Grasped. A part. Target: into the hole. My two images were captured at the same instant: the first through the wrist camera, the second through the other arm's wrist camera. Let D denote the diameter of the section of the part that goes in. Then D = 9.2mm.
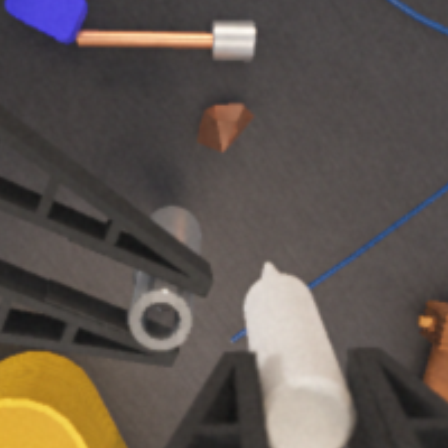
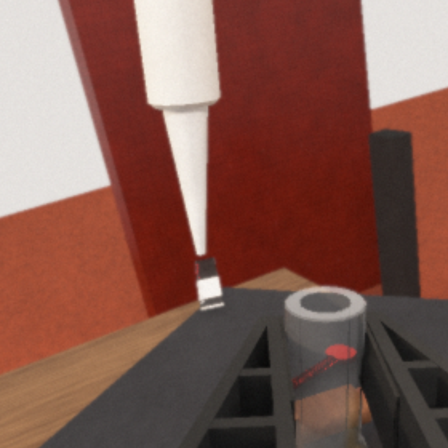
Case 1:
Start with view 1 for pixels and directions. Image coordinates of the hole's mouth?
(160, 321)
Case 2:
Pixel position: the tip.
(268, 266)
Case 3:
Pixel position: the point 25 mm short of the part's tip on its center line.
(276, 296)
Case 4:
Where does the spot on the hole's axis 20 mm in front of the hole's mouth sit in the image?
(156, 350)
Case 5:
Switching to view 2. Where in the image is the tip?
(201, 253)
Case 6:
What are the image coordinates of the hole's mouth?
(325, 302)
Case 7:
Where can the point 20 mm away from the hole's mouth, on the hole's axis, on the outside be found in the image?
(325, 205)
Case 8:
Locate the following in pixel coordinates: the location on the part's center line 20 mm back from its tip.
(191, 162)
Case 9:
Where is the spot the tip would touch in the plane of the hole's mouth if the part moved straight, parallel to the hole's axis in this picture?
(203, 275)
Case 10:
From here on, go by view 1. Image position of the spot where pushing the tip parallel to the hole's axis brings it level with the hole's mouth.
(266, 260)
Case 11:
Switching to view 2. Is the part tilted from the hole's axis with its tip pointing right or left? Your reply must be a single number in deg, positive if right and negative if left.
1.1
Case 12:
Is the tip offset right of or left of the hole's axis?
Left
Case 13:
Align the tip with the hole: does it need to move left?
No
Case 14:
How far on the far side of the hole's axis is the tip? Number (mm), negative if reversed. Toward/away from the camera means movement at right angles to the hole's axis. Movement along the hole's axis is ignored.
17.1
